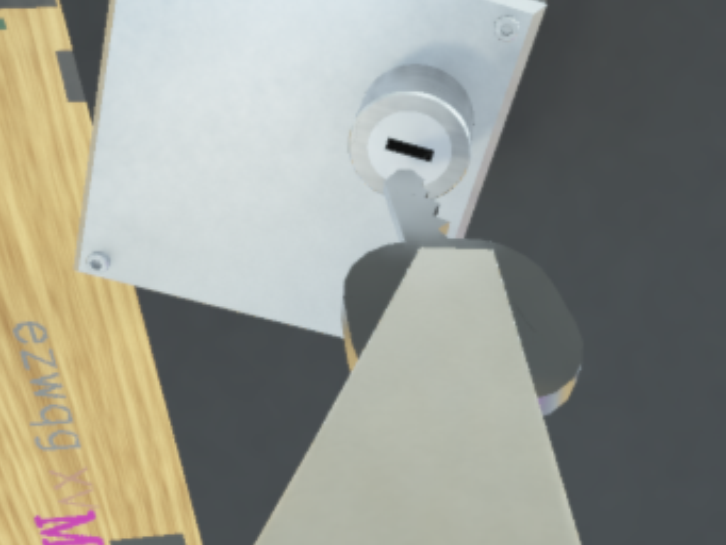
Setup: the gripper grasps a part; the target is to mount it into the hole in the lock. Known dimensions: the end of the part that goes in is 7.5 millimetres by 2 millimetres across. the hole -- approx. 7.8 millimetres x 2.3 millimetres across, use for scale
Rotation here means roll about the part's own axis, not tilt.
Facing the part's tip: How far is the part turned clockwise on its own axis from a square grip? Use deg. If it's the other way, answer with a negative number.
-8
